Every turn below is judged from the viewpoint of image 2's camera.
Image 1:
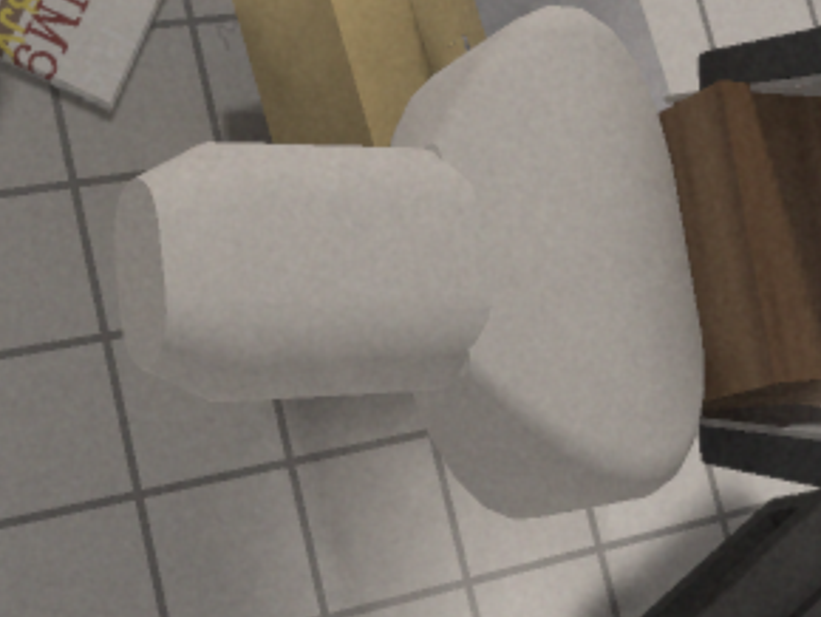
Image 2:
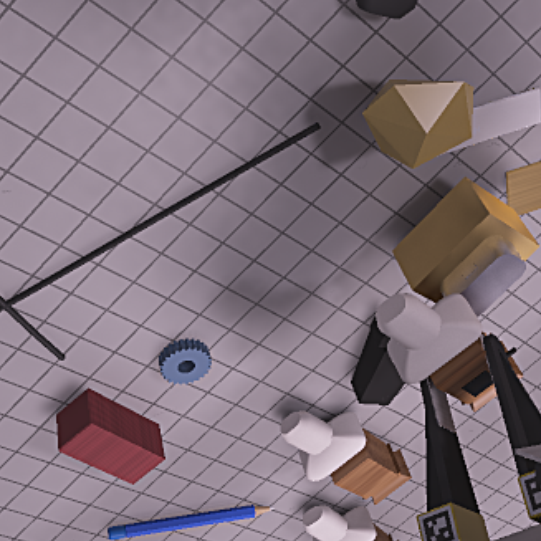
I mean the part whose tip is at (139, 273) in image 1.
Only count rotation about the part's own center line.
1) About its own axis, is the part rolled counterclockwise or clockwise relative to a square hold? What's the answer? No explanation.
Counterclockwise

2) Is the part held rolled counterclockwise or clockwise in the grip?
Counterclockwise
